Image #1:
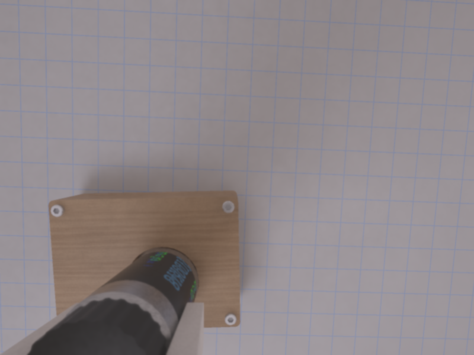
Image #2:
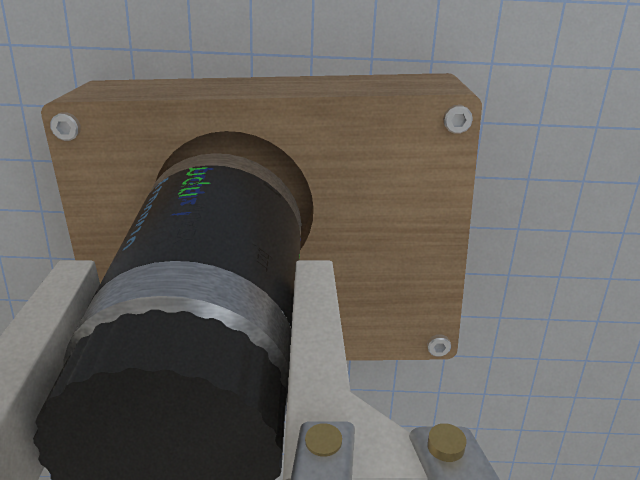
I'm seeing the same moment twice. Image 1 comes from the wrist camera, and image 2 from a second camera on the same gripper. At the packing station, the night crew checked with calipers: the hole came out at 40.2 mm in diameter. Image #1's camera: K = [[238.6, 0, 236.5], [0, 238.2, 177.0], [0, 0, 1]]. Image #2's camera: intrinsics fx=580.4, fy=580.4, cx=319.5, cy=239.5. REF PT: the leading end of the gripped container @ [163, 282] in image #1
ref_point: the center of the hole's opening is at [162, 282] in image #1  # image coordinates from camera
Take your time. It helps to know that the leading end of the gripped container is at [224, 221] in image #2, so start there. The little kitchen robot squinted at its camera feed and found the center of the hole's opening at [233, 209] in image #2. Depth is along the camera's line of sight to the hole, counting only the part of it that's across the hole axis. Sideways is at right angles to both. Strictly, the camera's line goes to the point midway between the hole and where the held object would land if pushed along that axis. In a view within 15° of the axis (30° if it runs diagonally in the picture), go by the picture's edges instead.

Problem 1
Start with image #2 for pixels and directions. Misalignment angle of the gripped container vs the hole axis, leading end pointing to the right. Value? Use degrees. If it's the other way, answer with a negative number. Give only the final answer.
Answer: -3
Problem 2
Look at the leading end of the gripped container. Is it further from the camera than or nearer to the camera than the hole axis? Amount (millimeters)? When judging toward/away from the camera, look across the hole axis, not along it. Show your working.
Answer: Image #2: leading end at [224, 221], hole at [233, 209]
Image #1: leading end at [163, 282], hole at [162, 282]
Let g be the gap along the axis, d the offset away from image #2's camera, and s the offset to the right in image #2
s ≈ -1.0 mm
In image #2 it looks 3.3 mm out along the axis: 0.42 g + 0.91 d + 0.01 s = 3.3
In image #1 it looks 0.0 mm out along the axis: 0.51 g - 0.85 d + 0.1 s = 0.0
Solving: g = 3.5 mm, d = 2.0 mm
Answer: Further, 2.0 mm
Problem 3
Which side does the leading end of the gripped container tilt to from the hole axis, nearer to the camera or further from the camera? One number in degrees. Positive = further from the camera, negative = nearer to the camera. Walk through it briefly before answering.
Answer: Leading end at [224, 221]
50 mm back along its center line: [184, 366]
If it were straight, that would be at [177, 342]
The difference has a component of 22.0 px further from the camera
At about 4.68 px/mm, that's 22.0 / 4.68 = 4.7 mm
Its back end leans asin(4.7 / 50) = 5° that way, so its leading end points nearer to the camera
Answer: -5
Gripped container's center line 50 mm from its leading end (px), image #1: [119, 343]
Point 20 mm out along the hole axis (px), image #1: [150, 303]
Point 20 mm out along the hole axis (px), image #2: [220, 245]
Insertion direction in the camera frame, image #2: [0.01, -0.44, 0.90]
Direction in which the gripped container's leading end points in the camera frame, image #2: [0.00, -0.53, 0.85]
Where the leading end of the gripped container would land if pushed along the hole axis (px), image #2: [227, 215]
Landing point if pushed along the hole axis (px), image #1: [165, 279]
